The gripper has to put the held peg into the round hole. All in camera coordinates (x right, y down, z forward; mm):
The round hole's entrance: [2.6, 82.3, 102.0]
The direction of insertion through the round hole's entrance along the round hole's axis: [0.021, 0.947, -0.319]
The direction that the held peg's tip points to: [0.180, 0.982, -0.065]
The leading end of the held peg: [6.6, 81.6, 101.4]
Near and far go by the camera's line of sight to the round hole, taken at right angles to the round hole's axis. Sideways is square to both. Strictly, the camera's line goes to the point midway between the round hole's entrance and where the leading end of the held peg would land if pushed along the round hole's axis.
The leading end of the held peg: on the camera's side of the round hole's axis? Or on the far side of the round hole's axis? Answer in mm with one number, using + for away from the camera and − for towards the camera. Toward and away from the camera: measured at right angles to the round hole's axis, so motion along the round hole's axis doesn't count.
-1
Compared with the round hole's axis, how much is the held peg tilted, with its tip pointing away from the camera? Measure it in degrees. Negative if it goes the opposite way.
15
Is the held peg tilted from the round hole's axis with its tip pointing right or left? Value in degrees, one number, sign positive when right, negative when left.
9
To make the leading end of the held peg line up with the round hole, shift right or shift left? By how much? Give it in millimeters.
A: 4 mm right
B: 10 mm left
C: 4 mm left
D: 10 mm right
C
